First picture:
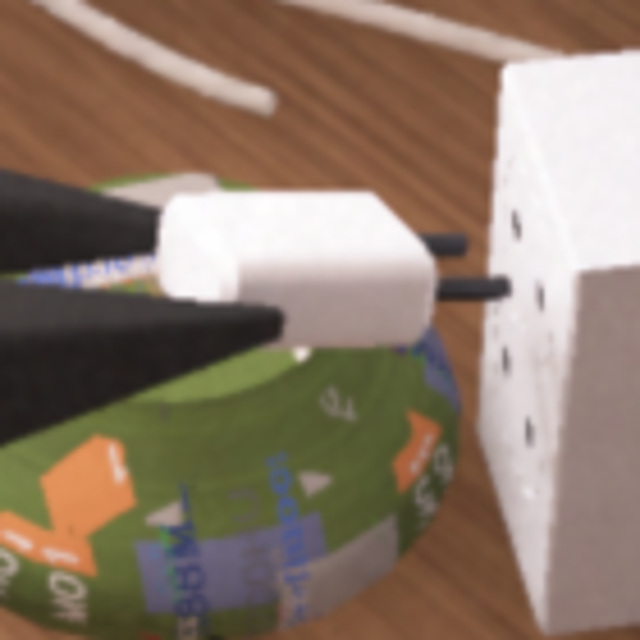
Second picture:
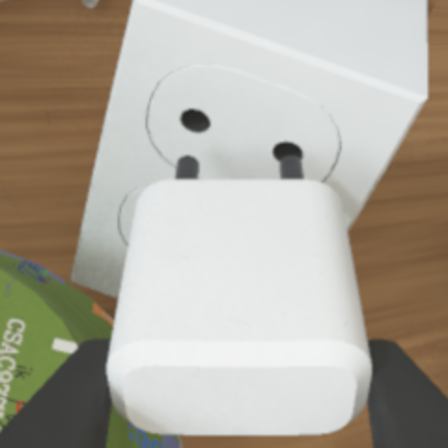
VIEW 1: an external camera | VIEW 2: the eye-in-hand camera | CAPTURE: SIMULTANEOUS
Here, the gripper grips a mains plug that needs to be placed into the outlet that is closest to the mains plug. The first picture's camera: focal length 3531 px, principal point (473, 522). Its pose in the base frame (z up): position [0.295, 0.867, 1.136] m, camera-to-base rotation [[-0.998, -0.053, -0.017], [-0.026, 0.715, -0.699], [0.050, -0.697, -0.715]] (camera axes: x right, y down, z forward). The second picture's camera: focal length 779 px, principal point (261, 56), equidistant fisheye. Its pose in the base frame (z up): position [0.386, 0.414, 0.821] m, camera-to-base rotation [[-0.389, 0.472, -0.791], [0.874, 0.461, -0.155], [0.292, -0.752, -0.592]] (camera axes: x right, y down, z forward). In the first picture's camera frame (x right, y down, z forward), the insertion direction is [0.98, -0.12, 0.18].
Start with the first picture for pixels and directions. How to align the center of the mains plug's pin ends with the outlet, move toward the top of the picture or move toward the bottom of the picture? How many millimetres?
0 mm
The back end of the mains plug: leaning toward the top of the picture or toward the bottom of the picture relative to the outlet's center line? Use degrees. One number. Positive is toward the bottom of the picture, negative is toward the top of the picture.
-4.4
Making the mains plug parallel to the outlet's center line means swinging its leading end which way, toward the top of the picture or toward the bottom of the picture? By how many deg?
Up, 4.4 degrees
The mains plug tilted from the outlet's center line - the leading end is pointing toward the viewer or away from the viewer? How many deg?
Away, 14.1 degrees
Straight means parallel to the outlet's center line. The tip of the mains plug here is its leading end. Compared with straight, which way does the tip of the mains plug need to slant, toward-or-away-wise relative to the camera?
Toward the camera
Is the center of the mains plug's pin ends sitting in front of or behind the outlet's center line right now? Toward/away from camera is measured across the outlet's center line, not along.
In front
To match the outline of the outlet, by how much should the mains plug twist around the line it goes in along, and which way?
Clockwise, 17.0°.
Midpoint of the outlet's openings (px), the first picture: (528, 260)
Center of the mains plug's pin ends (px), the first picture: (486, 266)
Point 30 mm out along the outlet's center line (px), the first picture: (362, 278)
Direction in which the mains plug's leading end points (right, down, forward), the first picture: [0.90, -0.05, 0.42]
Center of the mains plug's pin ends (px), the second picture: (239, 163)
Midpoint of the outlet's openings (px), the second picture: (241, 137)
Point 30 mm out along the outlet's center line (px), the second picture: (207, 254)
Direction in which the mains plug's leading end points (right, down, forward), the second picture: [-0.02, -0.43, 0.90]
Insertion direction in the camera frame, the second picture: [0.17, -0.57, 0.81]
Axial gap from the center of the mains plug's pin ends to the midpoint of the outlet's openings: 8 mm
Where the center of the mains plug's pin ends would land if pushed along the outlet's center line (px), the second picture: (247, 136)
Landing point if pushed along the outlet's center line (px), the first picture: (529, 261)
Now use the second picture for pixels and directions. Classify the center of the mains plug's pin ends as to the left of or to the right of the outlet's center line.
Right
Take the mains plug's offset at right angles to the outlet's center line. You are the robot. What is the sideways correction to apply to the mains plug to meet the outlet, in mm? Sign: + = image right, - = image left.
-1 mm
